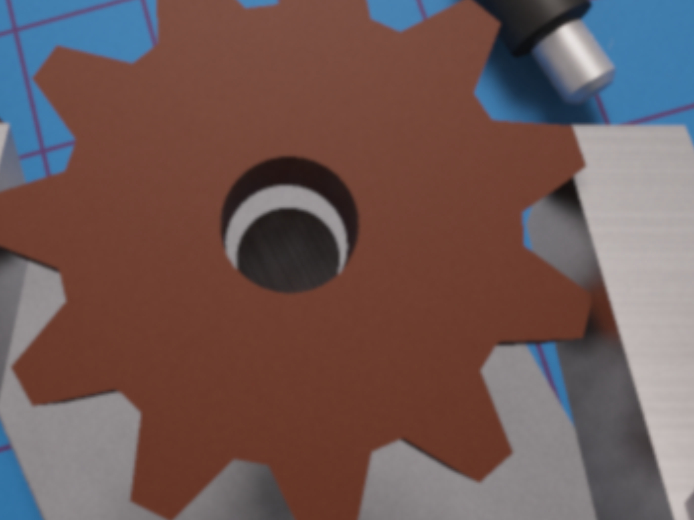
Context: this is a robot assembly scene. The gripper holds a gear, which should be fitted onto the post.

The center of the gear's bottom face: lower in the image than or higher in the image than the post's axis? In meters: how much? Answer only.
0.000 m

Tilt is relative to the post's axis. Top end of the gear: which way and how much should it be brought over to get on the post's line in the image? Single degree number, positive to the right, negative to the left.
-2.5°

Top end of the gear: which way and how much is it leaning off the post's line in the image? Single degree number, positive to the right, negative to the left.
2.5°

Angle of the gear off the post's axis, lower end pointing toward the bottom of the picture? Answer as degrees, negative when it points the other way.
-2.1

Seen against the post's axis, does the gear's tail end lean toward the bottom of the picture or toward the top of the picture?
down

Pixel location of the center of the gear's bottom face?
(286, 244)

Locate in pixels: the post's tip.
(288, 258)

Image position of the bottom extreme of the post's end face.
(288, 310)

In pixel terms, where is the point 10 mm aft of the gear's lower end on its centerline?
(288, 229)

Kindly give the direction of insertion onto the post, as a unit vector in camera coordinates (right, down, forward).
[0.05, 0.23, 0.97]

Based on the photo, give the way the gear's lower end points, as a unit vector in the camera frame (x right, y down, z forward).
[0.01, 0.20, 0.98]

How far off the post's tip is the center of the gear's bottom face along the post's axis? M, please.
Hard to tell from nearly end-on: about 0.005 to 0.017 m. A side view would help.

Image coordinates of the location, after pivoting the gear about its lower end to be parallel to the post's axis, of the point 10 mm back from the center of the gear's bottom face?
(284, 225)

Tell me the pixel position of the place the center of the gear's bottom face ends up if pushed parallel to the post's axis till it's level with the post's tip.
(288, 260)

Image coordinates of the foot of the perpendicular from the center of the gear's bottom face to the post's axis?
(286, 242)
